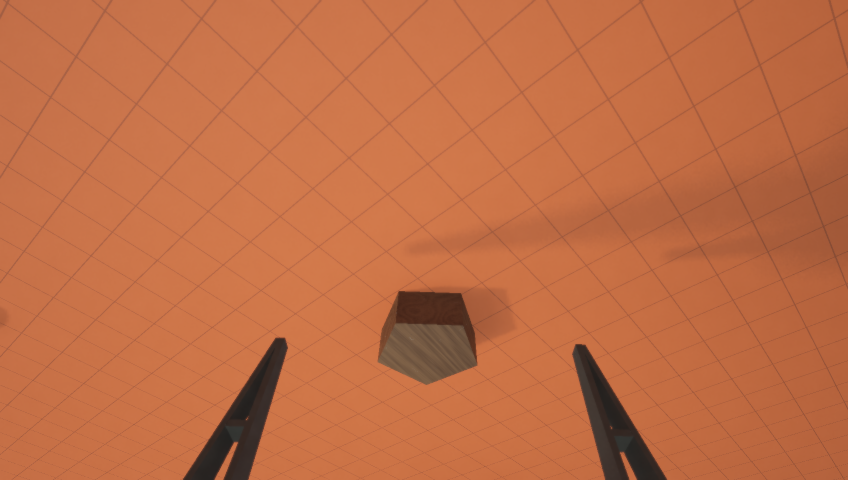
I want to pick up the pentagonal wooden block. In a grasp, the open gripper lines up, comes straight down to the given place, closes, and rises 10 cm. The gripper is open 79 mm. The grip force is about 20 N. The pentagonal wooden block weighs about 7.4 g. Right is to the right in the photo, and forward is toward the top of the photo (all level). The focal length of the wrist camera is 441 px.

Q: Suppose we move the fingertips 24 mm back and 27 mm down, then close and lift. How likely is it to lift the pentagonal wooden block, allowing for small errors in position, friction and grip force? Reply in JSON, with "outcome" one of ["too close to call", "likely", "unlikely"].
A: {"outcome": "likely"}
